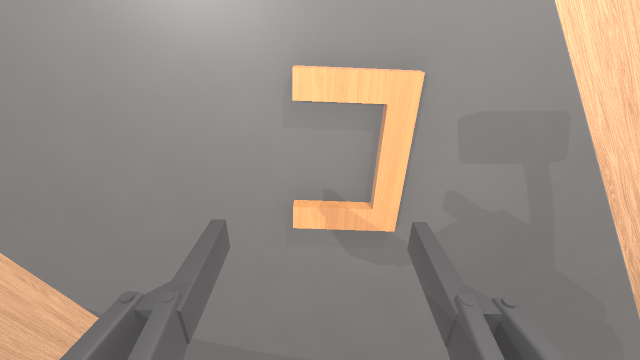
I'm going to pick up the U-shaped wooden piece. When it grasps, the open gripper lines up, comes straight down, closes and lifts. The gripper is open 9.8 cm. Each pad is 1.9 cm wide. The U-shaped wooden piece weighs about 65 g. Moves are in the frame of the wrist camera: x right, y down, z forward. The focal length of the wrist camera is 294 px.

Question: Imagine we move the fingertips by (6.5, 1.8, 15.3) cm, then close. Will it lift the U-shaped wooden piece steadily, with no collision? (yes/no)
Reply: no

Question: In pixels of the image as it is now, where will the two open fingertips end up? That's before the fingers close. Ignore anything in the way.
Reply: (334, 224) and (427, 225)

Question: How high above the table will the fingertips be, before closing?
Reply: 0.4 cm
